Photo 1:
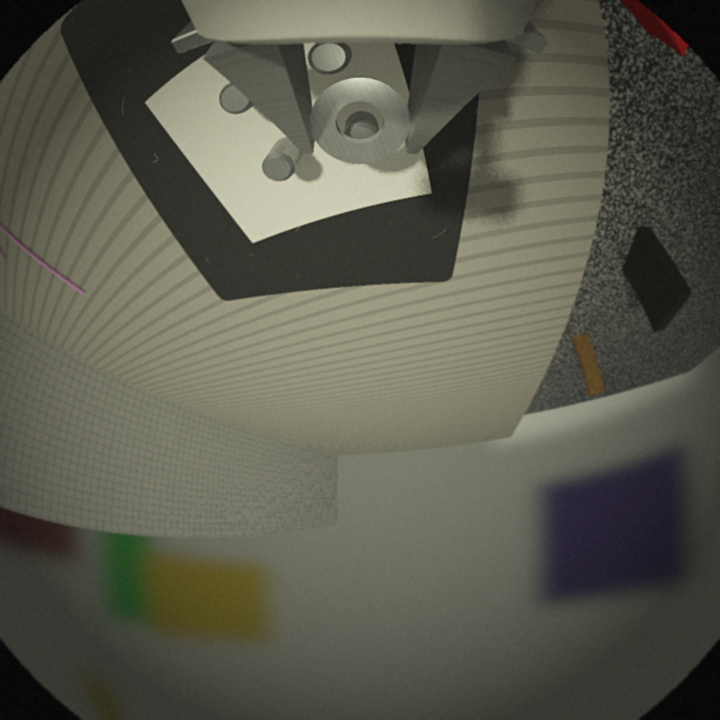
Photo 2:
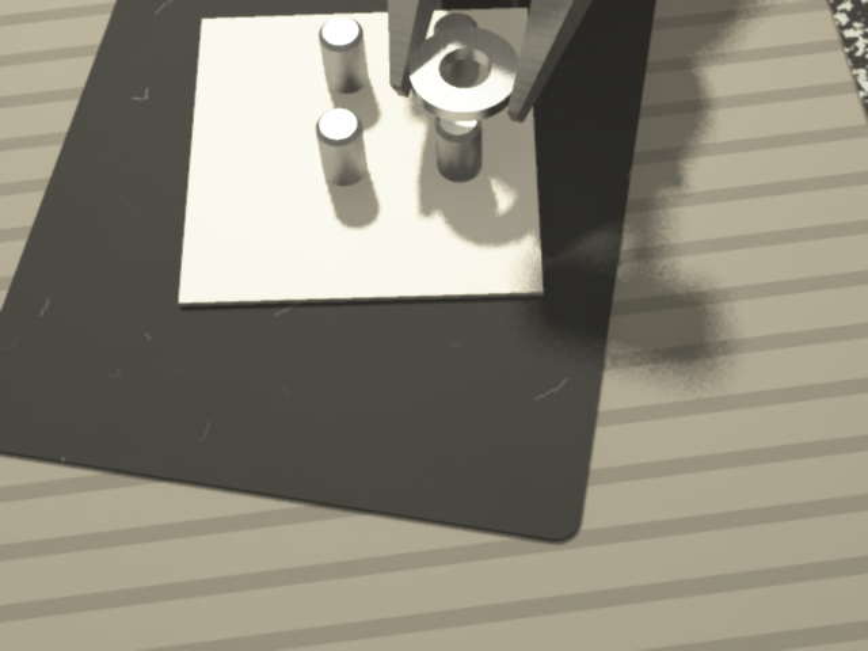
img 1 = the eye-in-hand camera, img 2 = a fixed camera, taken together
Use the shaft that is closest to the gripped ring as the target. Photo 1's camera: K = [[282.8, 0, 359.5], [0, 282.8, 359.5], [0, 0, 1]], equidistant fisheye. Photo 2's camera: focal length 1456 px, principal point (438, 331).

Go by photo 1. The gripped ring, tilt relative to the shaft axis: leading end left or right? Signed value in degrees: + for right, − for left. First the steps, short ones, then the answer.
Leading end at (360, 119)
10 mm back along its center line: (359, 124)
If it were straight, that would be at (360, 125)
The difference has a component of 0.1 px left
At about 2.65 px/mm, that's 0.1 / 2.65 = 0.0 mm
Its back end leans asin(0.0 / 10) = 0° that way
Final answer: 0
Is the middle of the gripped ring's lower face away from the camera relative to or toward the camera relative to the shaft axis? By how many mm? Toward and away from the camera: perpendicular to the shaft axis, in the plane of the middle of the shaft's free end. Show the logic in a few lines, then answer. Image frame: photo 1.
Photo 1: leading end at (360, 119), shaft at (361, 139)
Photo 2: leading end at (465, 79), shaft at (457, 120)
Let g be the gap along the axis, d the offset away from photo 1's camera, and s the offset to the right in photo 1
s ≈ -0.7 mm
In photo 1 it looks -9.4 mm out along the axis: 0.32 g + 0.95 d + 0.01 s = -9.4
In photo 2 it looks 14.2 mm out along the axis: 0.6 g - 0.76 d - 0.25 s = 14.2
Solving: g = 7.6 mm, d = -12.4 mm
Final answer: toward, 12.4 mm
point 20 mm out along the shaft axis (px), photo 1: (362, 154)
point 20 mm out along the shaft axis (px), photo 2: (456, 85)
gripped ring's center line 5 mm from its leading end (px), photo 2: (464, 70)
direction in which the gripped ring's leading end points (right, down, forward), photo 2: [0.03, 0.51, 0.86]
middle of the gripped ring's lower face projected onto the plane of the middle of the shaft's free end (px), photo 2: (465, 92)
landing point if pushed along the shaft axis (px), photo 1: (360, 115)
